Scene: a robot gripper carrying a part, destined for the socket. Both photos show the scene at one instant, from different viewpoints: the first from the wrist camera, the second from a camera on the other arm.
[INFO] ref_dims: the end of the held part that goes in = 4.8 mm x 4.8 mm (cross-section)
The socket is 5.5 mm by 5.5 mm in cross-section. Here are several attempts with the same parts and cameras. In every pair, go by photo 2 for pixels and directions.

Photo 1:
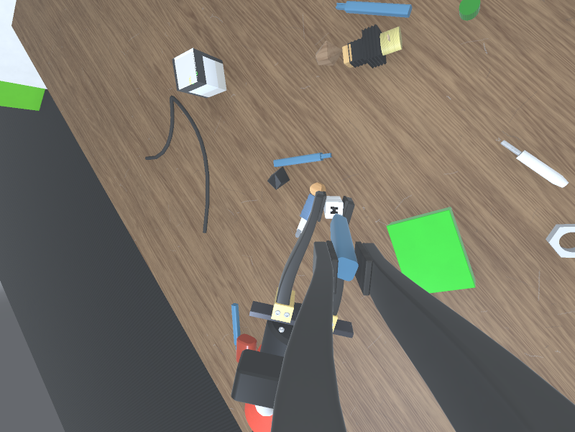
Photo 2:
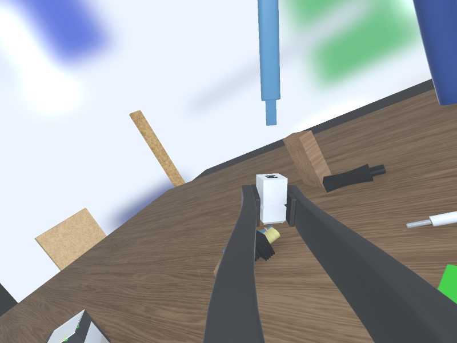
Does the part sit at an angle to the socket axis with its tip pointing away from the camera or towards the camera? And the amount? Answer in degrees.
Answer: 1.2 degrees away

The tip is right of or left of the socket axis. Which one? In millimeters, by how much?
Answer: 0.6 mm left

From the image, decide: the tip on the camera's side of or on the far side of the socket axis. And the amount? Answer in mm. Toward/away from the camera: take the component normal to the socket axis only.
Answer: 1.7 mm to the far side

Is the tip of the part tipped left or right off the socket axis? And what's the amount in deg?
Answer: 3.0 degrees right
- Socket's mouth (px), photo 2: (271, 176)
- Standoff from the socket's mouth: 26.0 mm

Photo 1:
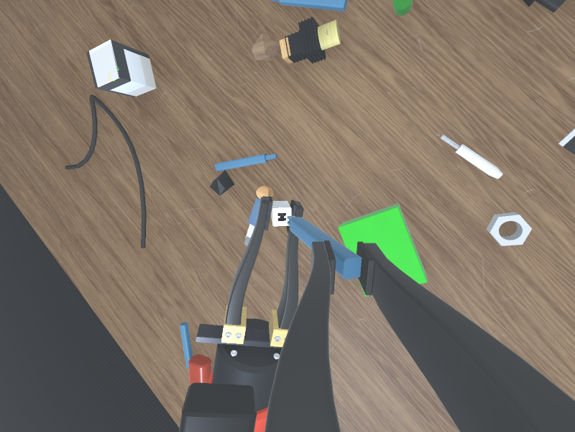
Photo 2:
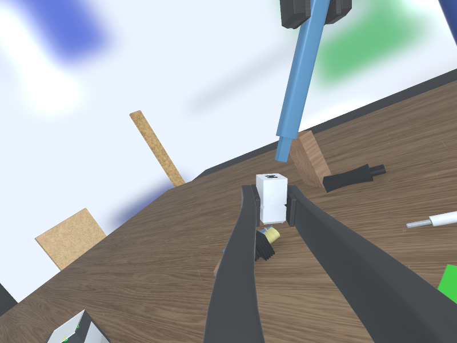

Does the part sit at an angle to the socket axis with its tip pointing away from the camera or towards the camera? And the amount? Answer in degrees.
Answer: 5.0 degrees towards

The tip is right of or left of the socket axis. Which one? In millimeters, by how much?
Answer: 4.3 mm right

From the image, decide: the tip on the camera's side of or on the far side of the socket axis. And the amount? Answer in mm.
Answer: 2.1 mm to the far side

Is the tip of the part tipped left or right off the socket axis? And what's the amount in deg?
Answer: 11.1 degrees left
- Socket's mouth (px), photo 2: (271, 176)
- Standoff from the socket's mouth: 7.9 mm

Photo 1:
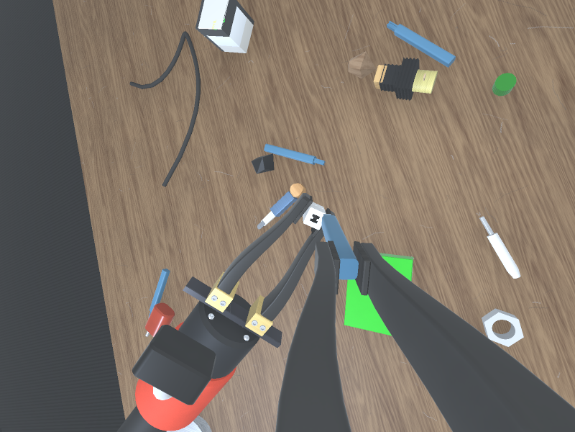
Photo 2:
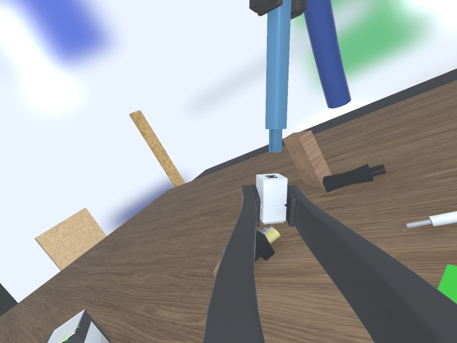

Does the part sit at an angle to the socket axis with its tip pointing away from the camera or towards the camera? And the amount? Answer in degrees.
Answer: 0.0 degrees

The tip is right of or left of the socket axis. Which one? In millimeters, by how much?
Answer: 1.6 mm right

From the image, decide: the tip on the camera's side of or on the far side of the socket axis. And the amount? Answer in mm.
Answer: 8.2 mm to the far side

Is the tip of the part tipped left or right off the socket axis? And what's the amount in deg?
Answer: 0.0 degrees
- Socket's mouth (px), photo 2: (271, 176)
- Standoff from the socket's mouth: 11.8 mm

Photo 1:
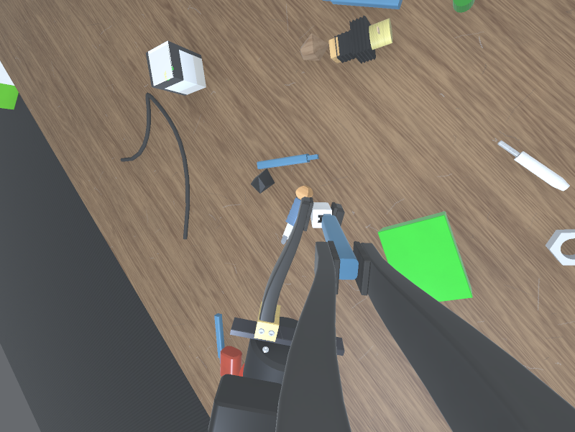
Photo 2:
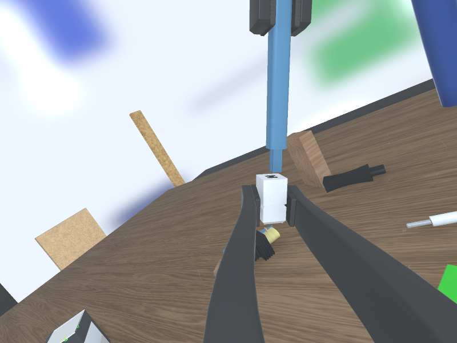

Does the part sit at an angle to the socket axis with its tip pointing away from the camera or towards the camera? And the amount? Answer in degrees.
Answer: 0.0 degrees

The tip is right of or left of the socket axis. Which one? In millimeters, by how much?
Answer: 2.0 mm right

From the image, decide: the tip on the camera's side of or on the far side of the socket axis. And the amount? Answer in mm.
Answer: 2.8 mm to the far side

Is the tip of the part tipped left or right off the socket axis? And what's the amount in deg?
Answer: 0.0 degrees
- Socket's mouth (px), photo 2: (271, 176)
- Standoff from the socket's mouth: 2.2 mm
